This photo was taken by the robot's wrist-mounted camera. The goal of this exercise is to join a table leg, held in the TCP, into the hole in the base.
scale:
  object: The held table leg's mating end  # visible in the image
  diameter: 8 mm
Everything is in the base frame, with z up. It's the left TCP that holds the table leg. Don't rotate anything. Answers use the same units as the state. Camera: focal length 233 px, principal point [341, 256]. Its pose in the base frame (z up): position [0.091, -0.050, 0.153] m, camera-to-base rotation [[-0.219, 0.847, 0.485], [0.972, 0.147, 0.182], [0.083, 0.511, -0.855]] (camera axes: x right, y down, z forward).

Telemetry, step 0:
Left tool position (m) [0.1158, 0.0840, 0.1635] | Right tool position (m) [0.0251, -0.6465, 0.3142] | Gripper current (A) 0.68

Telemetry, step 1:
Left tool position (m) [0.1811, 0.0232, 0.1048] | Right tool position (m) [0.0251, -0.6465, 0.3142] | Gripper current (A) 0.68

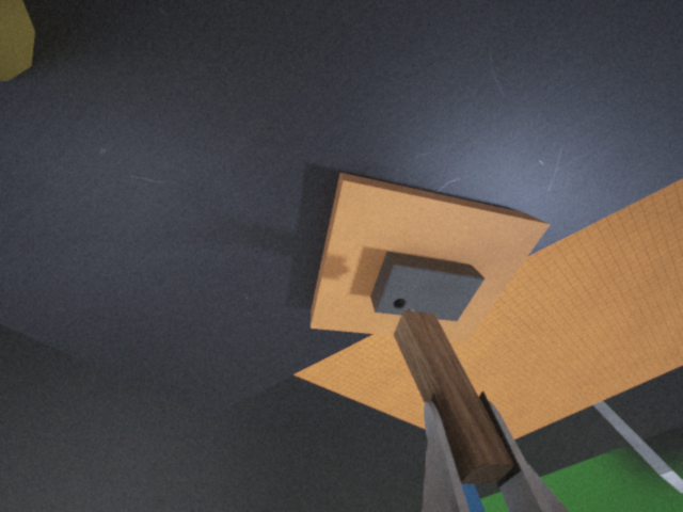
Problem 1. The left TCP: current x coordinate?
0.1811 m

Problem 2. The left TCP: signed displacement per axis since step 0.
[0.0653, -0.0608, -0.0587]

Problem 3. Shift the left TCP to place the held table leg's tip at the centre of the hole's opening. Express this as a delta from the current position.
[0.0088, 0.0034, -0.0188]
